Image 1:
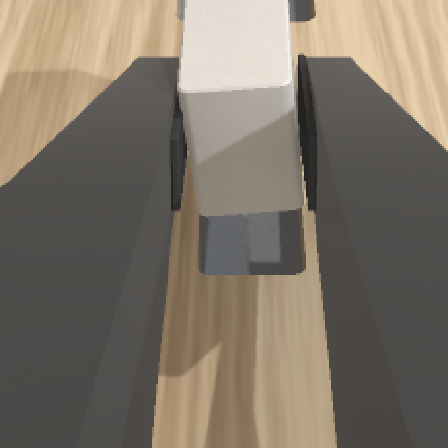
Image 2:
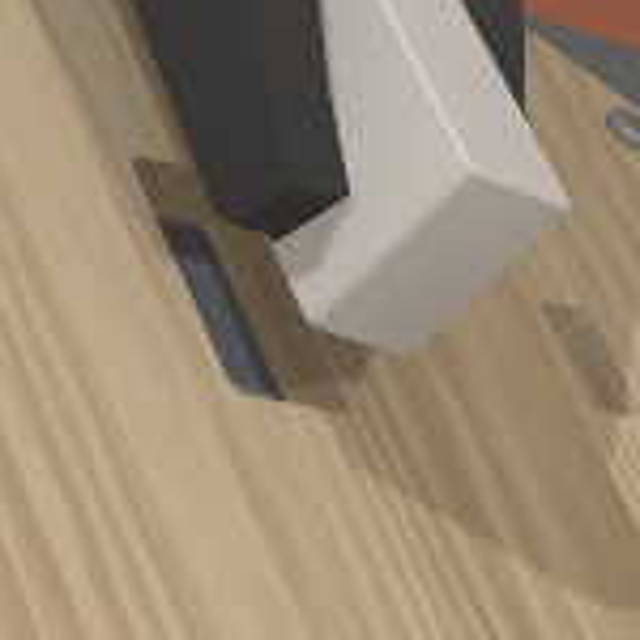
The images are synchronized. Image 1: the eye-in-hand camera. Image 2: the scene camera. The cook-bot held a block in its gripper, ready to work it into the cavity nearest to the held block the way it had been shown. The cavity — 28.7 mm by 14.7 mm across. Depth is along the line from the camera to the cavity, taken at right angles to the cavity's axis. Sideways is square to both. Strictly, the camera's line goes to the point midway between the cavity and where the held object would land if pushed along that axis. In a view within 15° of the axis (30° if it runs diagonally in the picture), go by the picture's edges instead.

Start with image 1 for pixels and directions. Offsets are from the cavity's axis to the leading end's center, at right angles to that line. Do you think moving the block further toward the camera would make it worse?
No
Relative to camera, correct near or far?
Near
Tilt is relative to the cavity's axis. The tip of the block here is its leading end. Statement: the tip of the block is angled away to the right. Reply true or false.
true
